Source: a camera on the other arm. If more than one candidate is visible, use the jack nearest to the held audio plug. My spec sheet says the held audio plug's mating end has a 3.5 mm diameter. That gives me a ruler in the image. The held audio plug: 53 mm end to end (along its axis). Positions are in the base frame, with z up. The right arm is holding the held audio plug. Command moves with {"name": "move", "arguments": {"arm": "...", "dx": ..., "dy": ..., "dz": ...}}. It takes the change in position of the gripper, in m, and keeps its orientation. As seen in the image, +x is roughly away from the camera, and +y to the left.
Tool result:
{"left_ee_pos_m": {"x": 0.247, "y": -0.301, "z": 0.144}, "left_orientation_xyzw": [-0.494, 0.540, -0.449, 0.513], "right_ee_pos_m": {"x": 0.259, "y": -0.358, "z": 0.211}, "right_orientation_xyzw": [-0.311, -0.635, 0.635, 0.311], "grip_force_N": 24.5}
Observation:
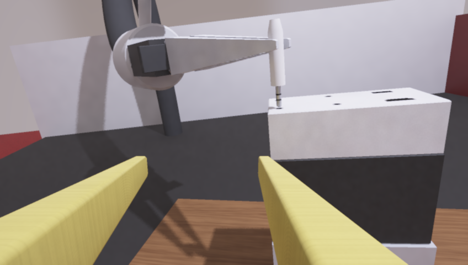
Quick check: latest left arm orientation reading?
[-0.494, 0.540, -0.449, 0.513]
